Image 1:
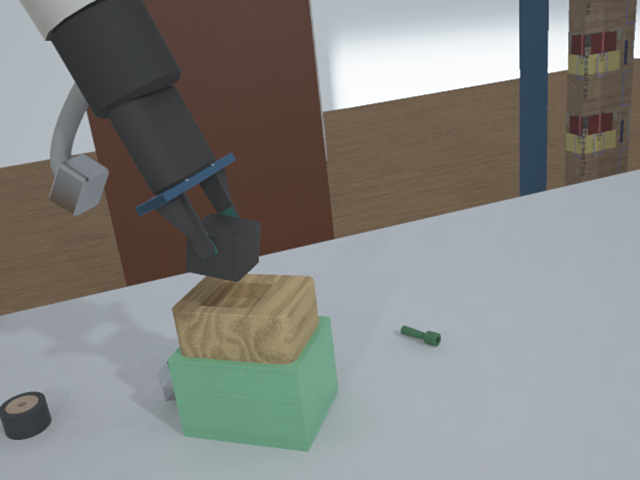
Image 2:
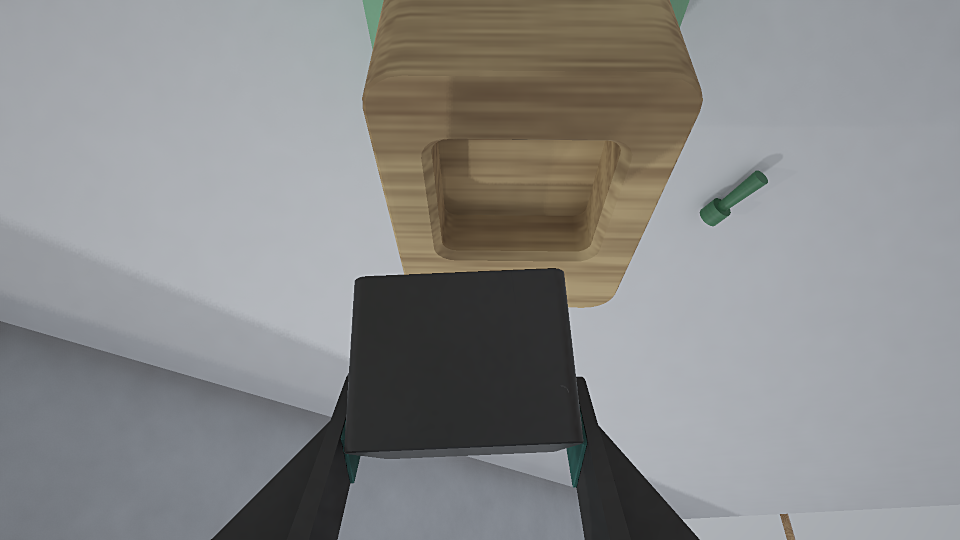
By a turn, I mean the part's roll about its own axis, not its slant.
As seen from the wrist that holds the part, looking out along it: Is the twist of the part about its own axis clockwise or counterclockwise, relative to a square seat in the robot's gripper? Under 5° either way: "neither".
neither
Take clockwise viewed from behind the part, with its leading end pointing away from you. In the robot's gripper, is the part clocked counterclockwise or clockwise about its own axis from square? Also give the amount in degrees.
counterclockwise, 2°
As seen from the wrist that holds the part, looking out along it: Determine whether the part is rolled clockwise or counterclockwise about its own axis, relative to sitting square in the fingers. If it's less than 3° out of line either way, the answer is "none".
none
